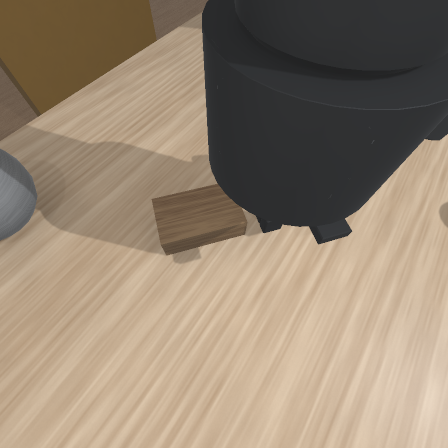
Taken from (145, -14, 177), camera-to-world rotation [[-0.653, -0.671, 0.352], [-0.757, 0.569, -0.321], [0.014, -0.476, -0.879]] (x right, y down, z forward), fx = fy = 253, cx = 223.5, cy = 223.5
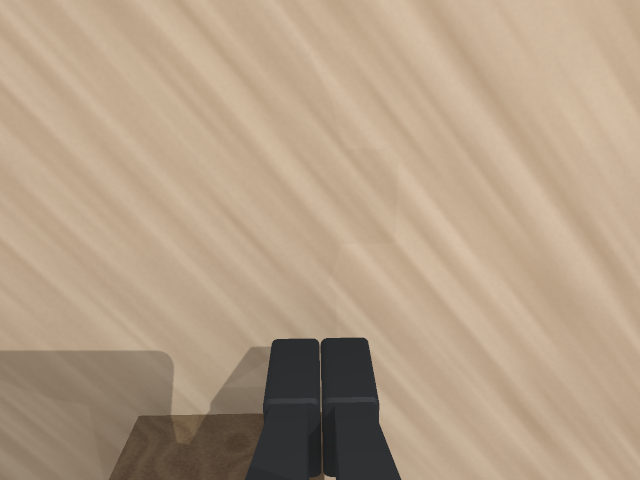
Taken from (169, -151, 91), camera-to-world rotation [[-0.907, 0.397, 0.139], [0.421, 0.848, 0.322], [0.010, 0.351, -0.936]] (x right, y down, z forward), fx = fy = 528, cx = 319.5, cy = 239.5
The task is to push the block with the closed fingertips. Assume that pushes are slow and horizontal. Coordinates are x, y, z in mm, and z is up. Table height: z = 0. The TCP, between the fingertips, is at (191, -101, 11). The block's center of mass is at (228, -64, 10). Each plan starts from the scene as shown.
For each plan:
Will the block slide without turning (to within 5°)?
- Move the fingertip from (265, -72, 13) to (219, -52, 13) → No.
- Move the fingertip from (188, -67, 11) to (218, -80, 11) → No.
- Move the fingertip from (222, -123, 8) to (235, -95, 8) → No.
